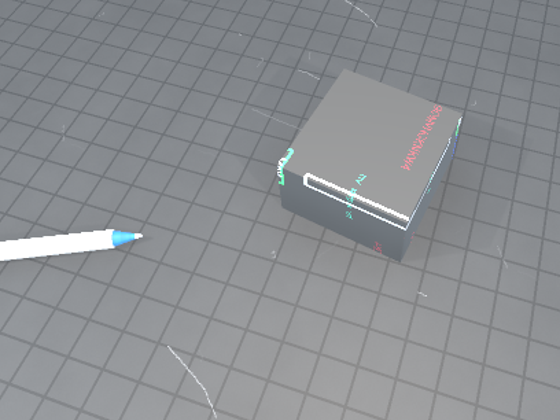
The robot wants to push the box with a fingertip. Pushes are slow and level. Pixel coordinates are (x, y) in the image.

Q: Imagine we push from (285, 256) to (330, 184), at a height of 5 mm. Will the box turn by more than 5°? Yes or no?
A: Yes
